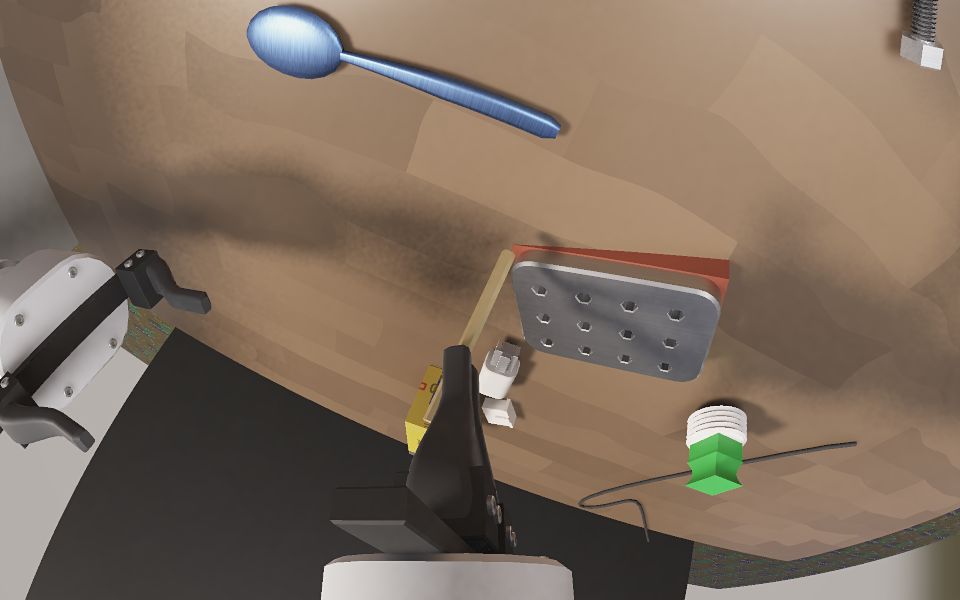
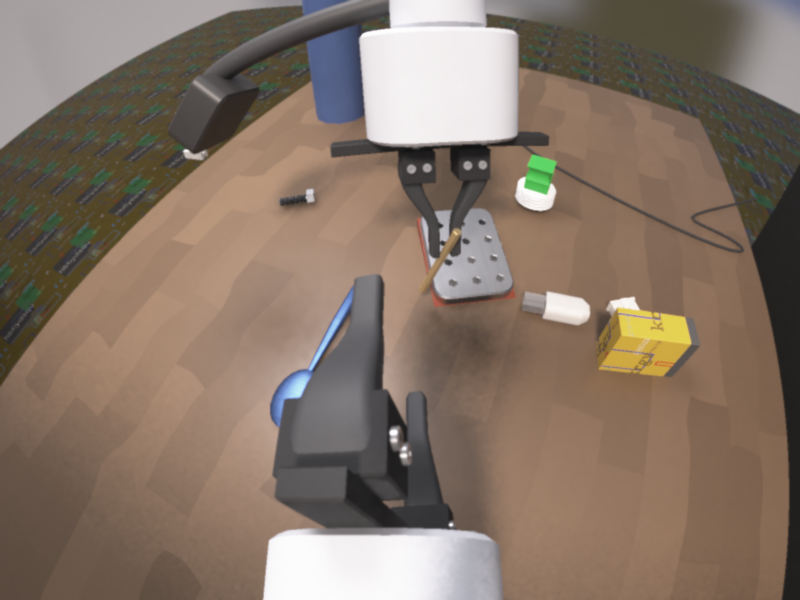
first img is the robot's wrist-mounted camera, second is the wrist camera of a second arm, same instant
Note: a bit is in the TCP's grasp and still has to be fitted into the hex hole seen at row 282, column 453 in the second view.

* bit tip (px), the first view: [509, 252]
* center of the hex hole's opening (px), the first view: [539, 290]
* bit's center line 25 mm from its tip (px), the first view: [481, 313]
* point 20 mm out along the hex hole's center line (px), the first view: [521, 328]
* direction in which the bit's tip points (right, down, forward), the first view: [0.41, -0.86, 0.31]
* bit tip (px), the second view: [421, 290]
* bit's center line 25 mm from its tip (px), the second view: [433, 270]
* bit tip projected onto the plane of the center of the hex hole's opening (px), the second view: [421, 294]
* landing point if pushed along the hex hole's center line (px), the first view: [514, 243]

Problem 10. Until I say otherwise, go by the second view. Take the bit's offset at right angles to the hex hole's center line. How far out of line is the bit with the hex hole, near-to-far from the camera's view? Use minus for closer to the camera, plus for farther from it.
-13.0 mm

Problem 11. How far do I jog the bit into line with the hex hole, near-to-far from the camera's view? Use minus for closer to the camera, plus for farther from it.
+13.0 mm

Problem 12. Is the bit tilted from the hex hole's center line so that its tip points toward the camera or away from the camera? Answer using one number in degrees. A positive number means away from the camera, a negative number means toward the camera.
0

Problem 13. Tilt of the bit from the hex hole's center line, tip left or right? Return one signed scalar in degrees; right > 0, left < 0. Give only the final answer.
-16

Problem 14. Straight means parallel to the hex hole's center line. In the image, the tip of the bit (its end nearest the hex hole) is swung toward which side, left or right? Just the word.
left

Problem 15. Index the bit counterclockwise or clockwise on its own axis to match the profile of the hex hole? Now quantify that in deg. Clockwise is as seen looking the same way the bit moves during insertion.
Unclear from this view: probably between 12° counterclockwise and 41° counterclockwise. I'd look again from closer, or from another side.

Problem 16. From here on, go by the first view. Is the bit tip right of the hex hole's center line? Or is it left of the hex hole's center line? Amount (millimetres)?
16.5 mm left
